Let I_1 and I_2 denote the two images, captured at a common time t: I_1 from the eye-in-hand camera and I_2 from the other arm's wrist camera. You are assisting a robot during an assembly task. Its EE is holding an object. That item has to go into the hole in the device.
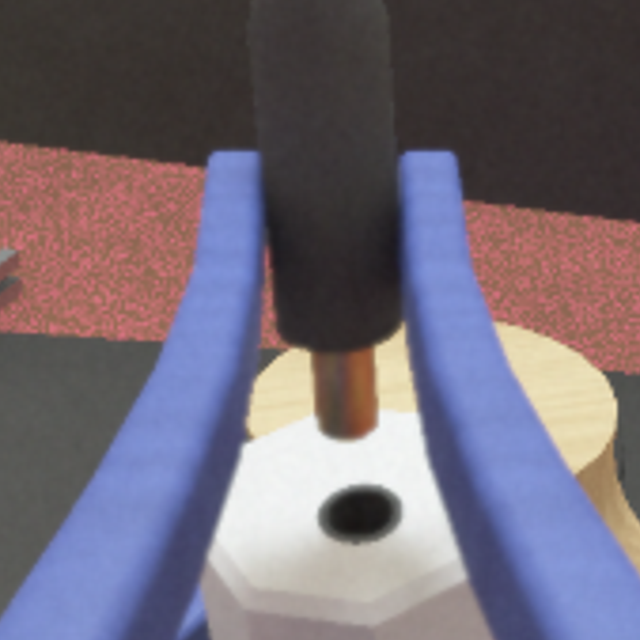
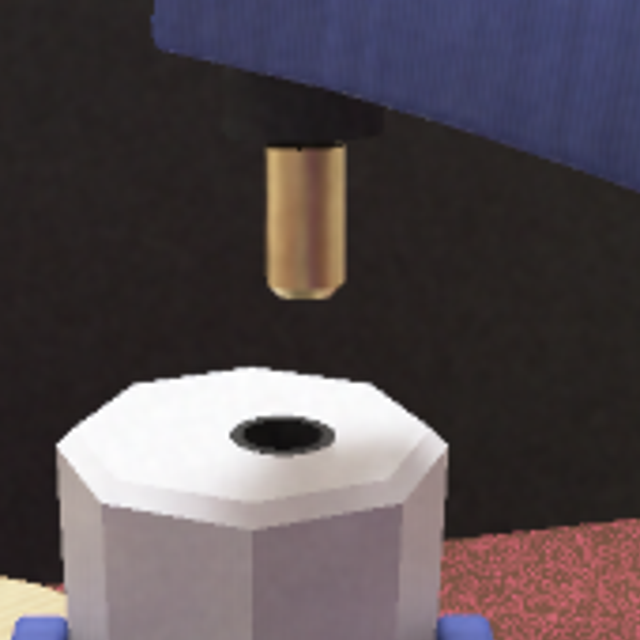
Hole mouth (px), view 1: [360, 513]
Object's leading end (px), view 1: [348, 430]
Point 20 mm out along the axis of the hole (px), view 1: [336, 334]
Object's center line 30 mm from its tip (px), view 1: [324, 110]
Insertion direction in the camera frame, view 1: [0.10, 0.88, 0.47]
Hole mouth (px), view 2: [282, 435]
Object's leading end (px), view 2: [305, 293]
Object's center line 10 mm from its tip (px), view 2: [304, 148]
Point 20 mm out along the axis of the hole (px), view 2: [285, 166]
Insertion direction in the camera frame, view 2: [0.00, 0.89, 0.46]
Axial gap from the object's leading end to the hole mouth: 11.4 mm
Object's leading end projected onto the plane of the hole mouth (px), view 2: [302, 443]
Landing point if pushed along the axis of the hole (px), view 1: [361, 530]
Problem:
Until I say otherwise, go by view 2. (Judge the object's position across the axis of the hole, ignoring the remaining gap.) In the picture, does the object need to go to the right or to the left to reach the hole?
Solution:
It needs to go to the left.
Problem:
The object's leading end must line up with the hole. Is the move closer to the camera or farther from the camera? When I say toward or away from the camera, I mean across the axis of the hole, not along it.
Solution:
Farther
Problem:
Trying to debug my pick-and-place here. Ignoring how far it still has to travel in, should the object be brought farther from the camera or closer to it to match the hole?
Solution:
Farther
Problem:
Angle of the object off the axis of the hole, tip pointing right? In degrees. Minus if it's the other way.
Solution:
1
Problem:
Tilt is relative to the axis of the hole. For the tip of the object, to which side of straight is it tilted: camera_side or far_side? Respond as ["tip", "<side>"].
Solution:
["tip", "camera_side"]
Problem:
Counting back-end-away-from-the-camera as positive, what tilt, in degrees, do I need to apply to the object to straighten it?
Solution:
-5 degrees
